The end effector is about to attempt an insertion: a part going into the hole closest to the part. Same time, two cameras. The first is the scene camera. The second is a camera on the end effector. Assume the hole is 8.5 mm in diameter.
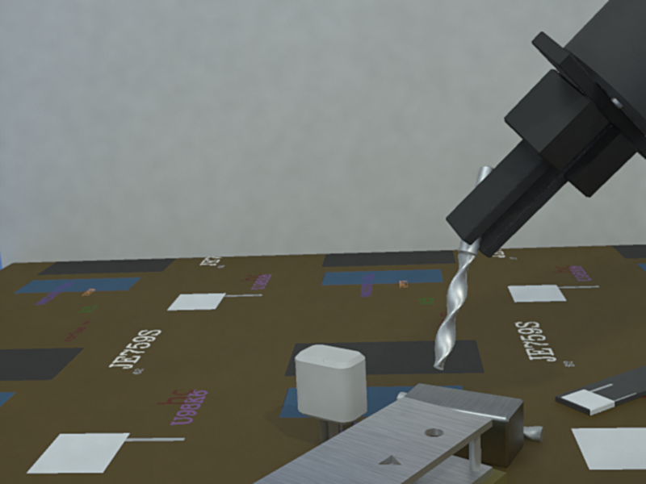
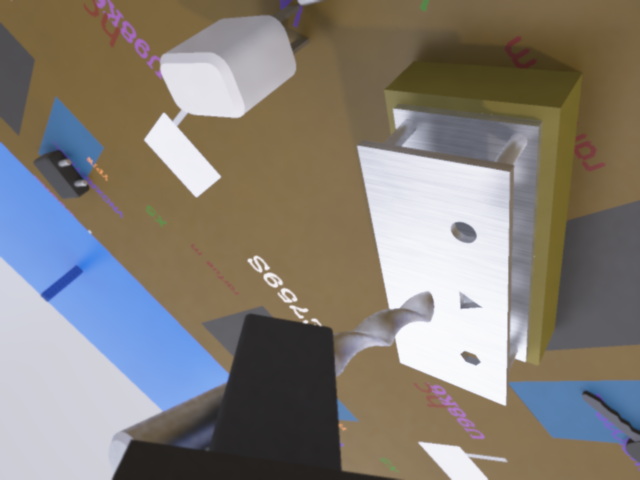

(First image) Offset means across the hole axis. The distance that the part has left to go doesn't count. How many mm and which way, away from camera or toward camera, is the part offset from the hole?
1.8 mm toward the camera.
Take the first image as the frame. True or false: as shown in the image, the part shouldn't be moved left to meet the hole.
False
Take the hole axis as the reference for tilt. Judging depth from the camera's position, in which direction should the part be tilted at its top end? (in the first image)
Toward the camera's position
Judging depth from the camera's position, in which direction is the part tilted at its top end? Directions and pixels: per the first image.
Away from the camera's position
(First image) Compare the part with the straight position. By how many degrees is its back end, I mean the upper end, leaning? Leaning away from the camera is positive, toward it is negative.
+28.6°
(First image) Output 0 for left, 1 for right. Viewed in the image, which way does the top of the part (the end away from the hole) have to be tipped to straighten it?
0
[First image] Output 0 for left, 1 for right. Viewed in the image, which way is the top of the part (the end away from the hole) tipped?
1
